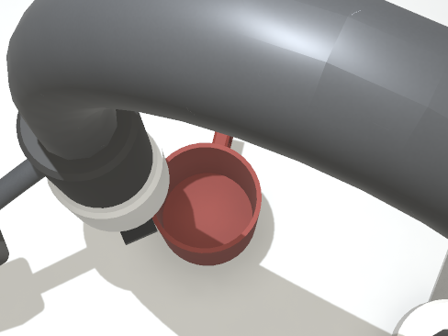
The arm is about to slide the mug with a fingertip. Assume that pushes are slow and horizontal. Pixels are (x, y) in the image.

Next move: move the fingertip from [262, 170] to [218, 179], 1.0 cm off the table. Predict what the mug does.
It slides, and turns counterclockwise by about 10° (seen from above).

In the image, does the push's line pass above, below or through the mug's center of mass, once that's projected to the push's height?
Above it

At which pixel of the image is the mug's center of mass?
[208, 202]

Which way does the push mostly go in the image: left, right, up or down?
left
